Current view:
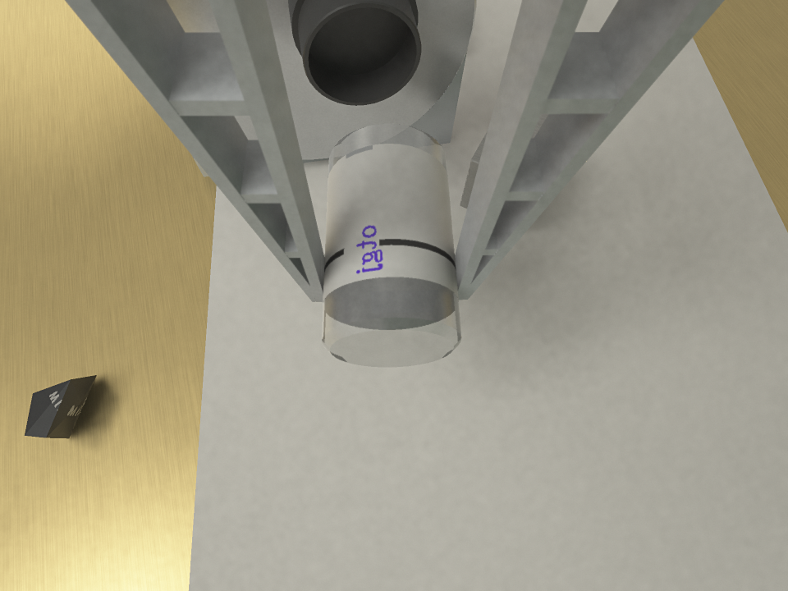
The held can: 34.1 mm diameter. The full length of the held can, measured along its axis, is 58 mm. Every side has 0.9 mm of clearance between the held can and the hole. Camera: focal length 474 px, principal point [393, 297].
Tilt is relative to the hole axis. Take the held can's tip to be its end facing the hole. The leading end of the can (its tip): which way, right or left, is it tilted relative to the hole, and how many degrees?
Right, 9°

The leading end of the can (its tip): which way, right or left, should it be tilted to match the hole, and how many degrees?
Left, 9°

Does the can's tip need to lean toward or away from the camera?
It needs to lean toward the camera.

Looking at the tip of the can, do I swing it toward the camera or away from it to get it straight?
Toward

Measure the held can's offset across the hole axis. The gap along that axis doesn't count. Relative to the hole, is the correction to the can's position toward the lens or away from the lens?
Away from the lens

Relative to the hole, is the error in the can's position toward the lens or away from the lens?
Toward the lens

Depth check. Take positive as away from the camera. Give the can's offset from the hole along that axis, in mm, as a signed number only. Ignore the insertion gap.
-0.7
